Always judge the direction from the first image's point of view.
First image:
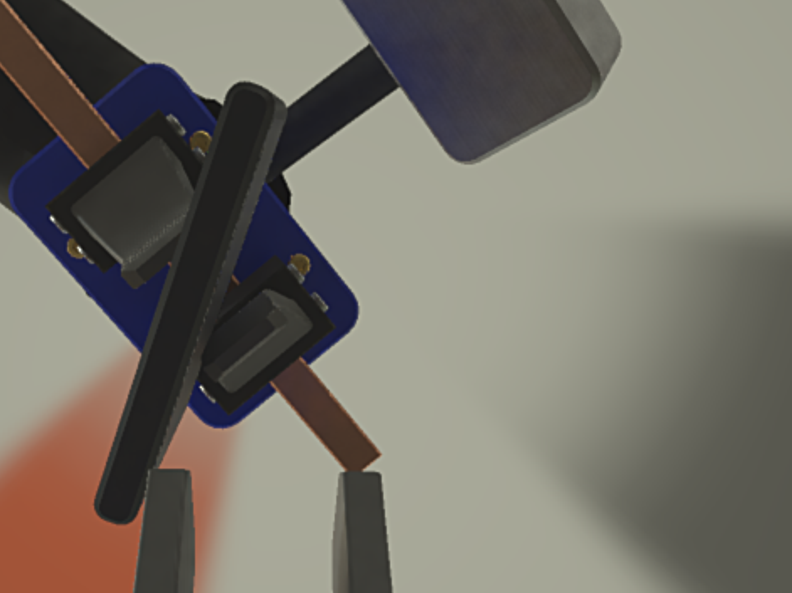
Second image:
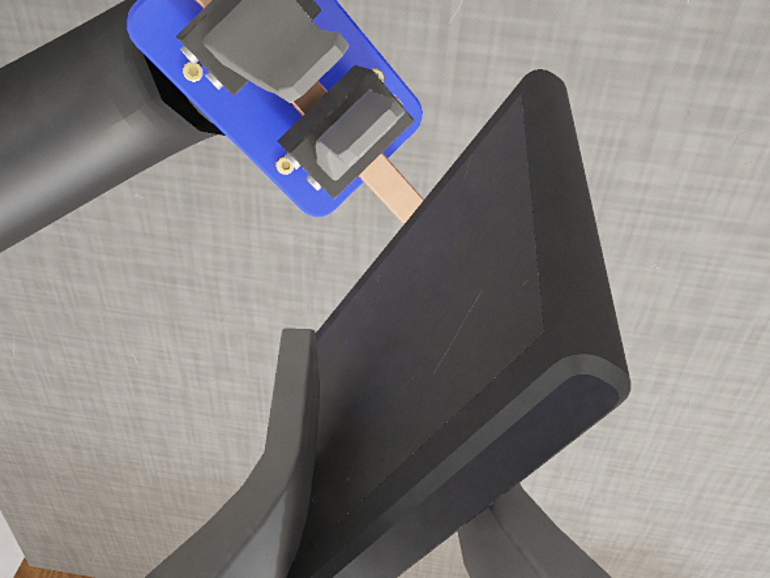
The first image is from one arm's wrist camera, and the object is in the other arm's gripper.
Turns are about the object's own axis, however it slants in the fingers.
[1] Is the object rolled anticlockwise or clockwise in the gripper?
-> Anticlockwise
